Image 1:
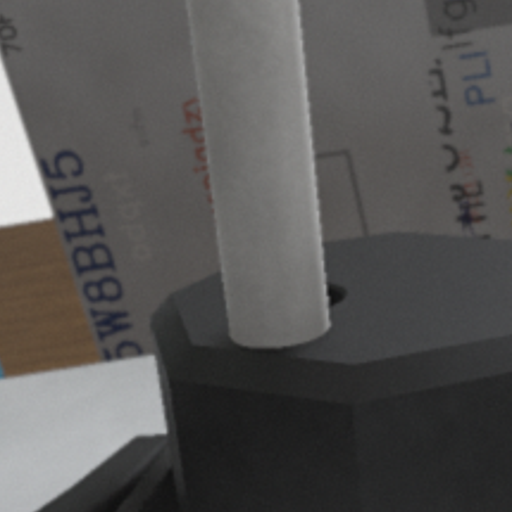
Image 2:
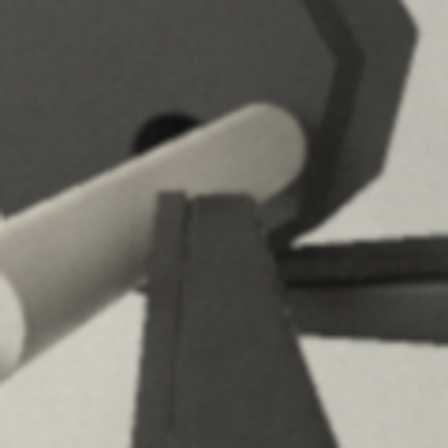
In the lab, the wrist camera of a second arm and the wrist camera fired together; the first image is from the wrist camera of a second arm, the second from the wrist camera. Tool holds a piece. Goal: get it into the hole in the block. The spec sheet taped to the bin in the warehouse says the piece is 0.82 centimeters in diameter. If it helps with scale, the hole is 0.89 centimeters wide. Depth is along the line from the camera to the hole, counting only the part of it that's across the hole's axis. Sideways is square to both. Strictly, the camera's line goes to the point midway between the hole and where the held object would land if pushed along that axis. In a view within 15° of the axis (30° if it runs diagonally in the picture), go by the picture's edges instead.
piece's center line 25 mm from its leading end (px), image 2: (179, 195)
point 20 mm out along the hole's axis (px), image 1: (272, 82)
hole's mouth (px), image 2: (175, 160)
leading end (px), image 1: (280, 329)
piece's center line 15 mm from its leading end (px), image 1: (260, 156)
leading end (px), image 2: (263, 147)

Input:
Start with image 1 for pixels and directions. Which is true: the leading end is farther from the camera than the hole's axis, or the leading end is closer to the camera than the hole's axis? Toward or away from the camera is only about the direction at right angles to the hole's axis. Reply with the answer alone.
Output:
closer
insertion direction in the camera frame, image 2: [0.22, -0.03, 0.97]
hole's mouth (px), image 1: (295, 297)
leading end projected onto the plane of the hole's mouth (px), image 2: (263, 147)
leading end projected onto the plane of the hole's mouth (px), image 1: (280, 331)
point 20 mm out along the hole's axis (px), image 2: (99, 198)

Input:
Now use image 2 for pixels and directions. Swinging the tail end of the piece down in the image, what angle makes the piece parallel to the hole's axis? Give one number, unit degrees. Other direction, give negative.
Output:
0
